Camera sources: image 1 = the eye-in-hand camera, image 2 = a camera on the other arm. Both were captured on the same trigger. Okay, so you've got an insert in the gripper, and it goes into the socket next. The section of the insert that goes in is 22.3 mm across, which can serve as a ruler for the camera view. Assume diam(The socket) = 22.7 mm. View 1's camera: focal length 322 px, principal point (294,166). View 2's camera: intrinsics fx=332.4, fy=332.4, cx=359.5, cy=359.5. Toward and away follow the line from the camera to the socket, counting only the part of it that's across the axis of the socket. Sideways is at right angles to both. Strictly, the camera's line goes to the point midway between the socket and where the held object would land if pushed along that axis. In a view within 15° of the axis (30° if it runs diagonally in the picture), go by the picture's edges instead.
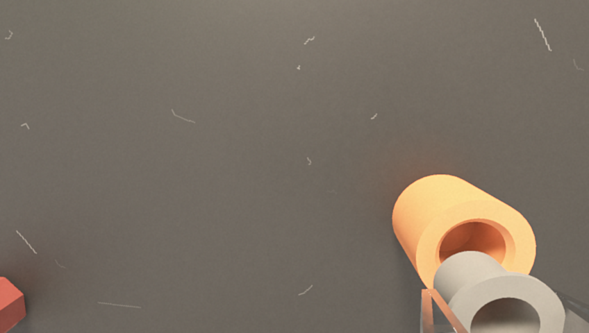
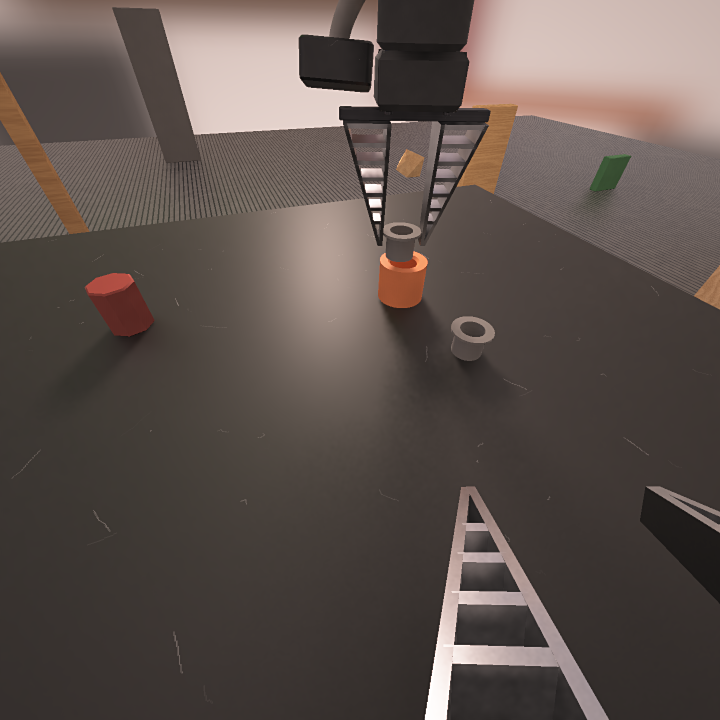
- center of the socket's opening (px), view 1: (475,254)
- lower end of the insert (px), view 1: (468,282)
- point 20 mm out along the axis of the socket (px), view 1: (509,289)
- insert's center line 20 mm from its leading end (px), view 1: (503,325)
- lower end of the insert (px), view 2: (399,255)
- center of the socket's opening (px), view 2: (403,260)
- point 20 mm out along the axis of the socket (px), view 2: (406,237)
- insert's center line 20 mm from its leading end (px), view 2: (401,231)
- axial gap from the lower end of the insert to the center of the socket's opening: 7.5 mm
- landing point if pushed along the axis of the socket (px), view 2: (398,263)
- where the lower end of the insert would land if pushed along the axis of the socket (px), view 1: (457,270)
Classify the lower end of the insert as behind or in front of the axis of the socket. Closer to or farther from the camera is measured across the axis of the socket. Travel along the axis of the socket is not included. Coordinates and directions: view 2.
in front
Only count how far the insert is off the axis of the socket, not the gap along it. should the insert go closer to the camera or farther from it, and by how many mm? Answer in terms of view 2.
farther from the camera, 6.6 mm
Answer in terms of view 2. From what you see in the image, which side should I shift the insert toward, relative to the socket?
The right
